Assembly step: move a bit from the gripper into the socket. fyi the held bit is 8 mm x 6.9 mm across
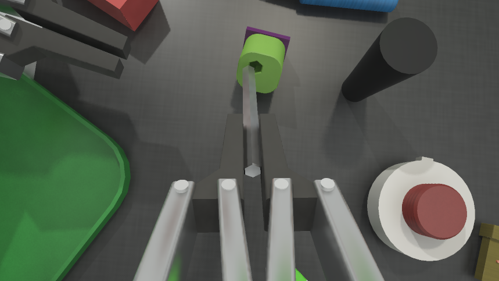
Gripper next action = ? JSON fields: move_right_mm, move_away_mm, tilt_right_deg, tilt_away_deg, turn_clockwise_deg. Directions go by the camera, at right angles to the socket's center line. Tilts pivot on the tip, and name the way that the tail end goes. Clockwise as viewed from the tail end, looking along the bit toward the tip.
{"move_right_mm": 3.2, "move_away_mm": -2.3, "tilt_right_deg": -9, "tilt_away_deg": 7, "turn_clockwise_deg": 13}
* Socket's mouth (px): [255, 67]
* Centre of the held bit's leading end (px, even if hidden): [248, 71]
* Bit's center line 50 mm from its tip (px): [250, 121]
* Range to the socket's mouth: 19.5 cm
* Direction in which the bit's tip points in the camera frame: [-0.03, -0.64, 0.77]
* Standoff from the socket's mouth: 1.9 mm
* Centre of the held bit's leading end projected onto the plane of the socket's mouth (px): [249, 69]
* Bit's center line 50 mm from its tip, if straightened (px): [231, 127]
